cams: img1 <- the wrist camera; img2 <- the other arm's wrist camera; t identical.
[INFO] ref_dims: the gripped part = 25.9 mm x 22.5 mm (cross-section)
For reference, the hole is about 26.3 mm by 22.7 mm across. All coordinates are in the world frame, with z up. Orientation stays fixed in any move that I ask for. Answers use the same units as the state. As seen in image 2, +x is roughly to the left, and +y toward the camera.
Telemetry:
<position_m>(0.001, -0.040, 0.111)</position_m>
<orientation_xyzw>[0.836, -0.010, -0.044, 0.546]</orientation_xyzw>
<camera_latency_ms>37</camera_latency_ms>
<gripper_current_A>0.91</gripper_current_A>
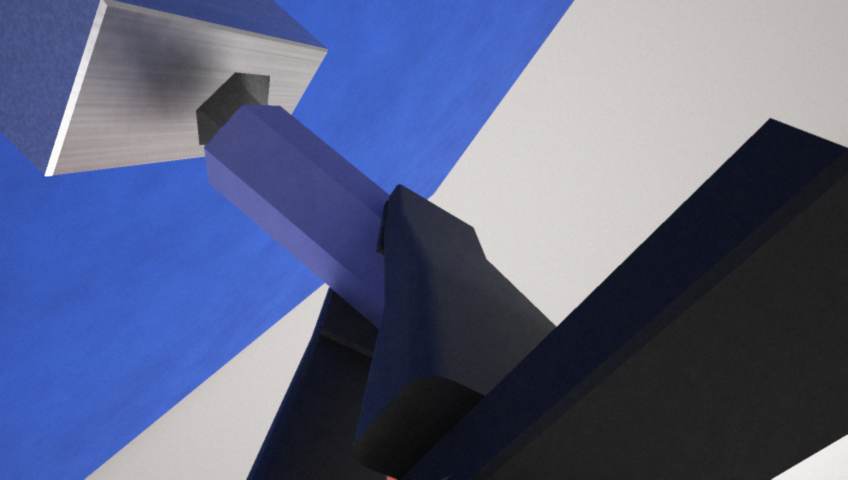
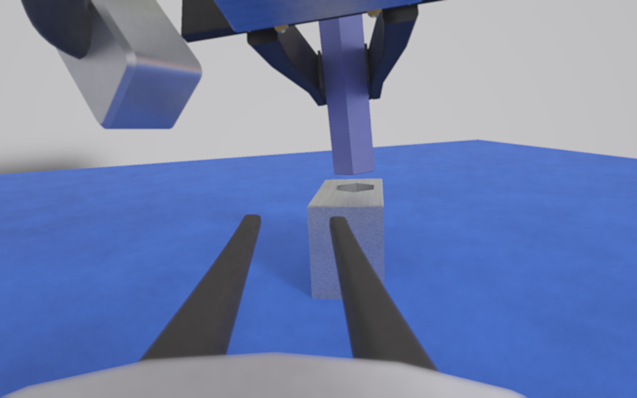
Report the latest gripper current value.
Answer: 0.91 A
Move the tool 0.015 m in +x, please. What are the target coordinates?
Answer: (0.016, -0.040, 0.111)
